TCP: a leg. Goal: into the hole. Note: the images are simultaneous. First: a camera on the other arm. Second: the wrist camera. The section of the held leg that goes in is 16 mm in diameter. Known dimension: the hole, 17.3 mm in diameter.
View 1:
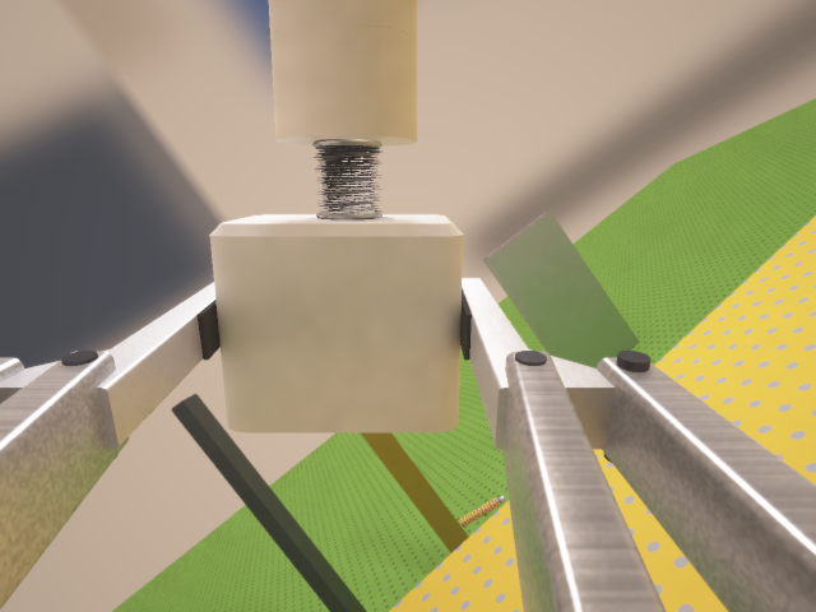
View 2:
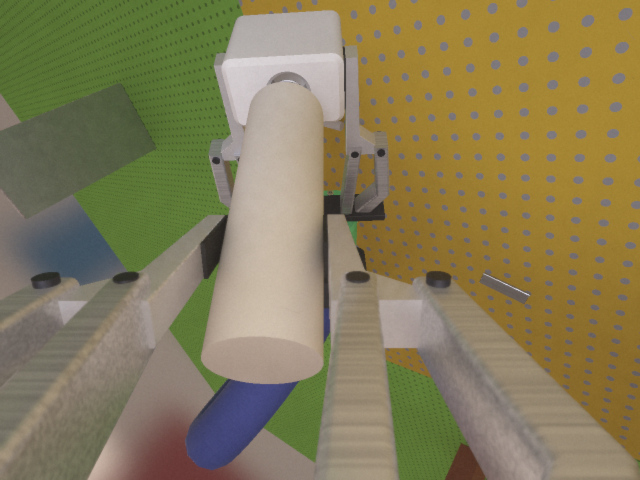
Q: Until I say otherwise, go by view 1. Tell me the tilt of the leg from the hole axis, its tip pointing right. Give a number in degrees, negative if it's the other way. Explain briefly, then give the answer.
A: Tip at (349, 217)
30 mm back along its center line: (346, 79)
If it were straight, that would be at (345, 79)
The difference has a component of 0.1 px right
At about 4.59 px/mm, that's 0.1 / 4.59 = 0.0 mm
Its tail end leans asin(0.0 / 30) = 0° that way
=> 0
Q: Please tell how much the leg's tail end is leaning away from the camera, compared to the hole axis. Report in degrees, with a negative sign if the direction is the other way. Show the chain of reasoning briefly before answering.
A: If it were straight, the leg would be seen about 86° from end-on
It's seen about 87° from end-on
Its tail end leans 87 - 86 = 1° away from the camera, so its tip points towards the camera
=> 1
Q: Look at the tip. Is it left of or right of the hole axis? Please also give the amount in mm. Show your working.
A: Tip at (349, 217), hole at (350, 218)
Gap along the axis ≈ 0.2 mm
Pushed straight in, it lands at (349, 218)
Its miss has a component of 0.7 px left
Scale that way ≈ 4.3 px/mm
Offset = 0.7 / 4.3 = 0.2 mm
=> Left, 0.2 mm
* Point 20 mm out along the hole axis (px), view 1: (348, 128)
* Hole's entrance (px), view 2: (288, 93)
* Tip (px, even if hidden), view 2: (288, 95)
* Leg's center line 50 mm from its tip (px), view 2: (281, 168)
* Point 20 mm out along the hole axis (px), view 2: (285, 119)
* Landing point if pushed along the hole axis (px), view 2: (288, 94)
